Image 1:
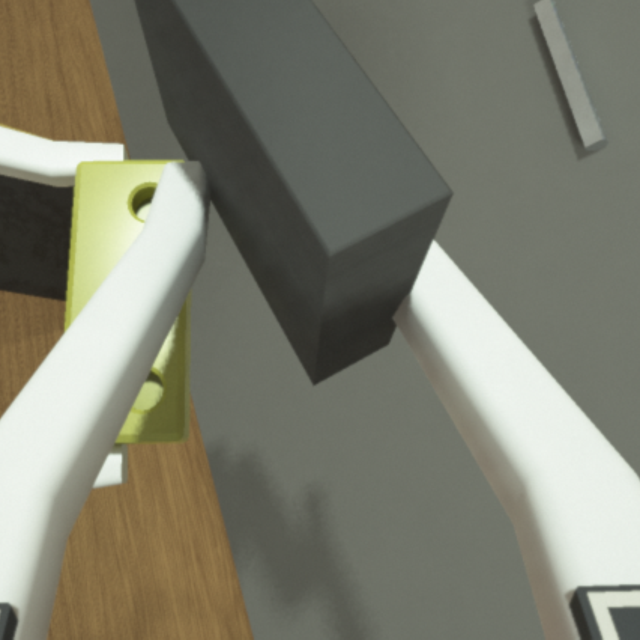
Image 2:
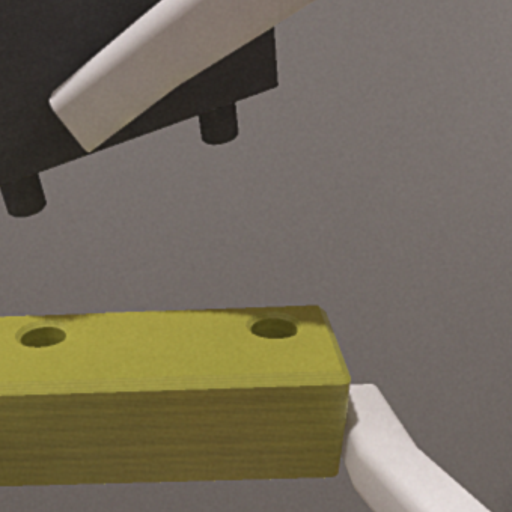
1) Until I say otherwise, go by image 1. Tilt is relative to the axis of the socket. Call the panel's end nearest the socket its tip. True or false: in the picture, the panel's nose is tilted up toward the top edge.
False

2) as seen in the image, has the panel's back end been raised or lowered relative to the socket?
it's been raised.

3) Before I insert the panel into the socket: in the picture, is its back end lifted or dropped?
Lifted

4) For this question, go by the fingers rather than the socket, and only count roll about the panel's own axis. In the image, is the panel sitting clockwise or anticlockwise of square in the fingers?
anticlockwise

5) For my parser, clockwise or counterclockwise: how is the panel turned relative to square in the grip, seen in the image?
counterclockwise

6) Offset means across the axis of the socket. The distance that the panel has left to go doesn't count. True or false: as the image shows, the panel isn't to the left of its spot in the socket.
True

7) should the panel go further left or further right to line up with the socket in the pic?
further left

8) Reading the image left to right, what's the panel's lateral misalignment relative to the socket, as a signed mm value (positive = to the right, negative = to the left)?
+30.3 mm

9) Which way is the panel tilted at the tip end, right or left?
Right

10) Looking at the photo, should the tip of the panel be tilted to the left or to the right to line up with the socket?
To the left.

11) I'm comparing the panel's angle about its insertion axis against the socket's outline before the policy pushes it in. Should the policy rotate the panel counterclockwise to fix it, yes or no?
No.

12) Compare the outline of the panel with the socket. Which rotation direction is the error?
Counterclockwise

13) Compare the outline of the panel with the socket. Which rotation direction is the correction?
Clockwise

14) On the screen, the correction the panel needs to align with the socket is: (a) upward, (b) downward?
(b) downward

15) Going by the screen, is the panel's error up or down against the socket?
The error is up on the screen.

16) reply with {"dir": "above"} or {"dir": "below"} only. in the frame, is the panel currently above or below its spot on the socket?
{"dir": "above"}
